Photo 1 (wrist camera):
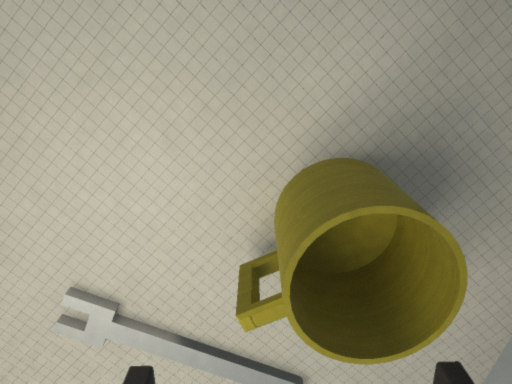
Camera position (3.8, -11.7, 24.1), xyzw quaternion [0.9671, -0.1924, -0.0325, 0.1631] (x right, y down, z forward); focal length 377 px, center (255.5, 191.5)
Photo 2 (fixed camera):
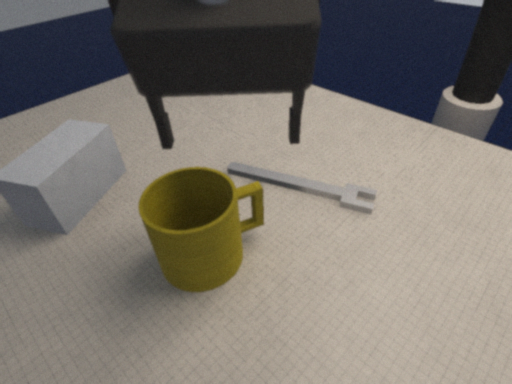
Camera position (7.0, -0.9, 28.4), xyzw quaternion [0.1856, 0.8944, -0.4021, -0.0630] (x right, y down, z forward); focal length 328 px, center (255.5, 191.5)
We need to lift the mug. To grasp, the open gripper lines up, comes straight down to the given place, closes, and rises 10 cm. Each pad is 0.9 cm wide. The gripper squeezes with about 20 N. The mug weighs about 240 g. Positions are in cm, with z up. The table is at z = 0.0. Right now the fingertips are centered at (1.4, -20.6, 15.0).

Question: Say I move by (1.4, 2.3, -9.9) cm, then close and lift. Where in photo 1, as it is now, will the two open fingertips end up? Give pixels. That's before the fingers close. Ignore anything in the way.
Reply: (206, 193) and (366, 190)

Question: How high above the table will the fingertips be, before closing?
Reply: 5.2 cm

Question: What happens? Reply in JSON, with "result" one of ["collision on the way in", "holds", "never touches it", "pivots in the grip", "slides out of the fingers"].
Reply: {"result": "collision on the way in"}
